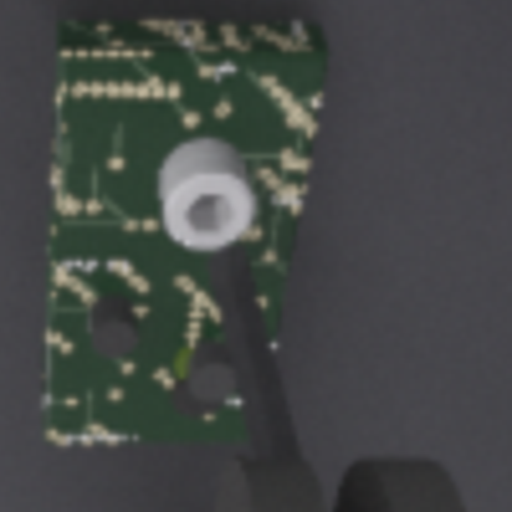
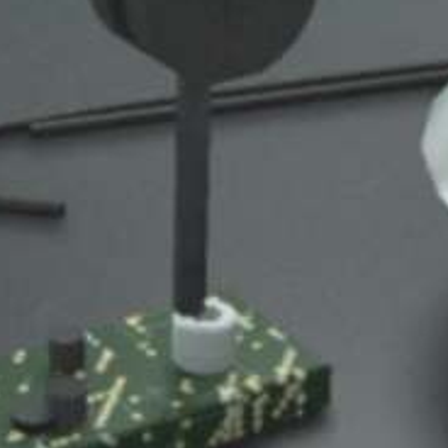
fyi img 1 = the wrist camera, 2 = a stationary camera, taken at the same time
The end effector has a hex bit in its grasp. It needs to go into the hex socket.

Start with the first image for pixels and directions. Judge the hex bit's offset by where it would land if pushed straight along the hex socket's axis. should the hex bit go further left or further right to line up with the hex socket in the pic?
further left
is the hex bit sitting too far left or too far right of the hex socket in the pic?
too far right
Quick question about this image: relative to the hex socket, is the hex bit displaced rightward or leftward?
It's displaced rightward.
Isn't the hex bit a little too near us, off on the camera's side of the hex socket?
No
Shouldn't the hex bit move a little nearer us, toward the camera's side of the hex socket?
Yes
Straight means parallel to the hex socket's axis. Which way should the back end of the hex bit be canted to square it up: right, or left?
It should be canted left.
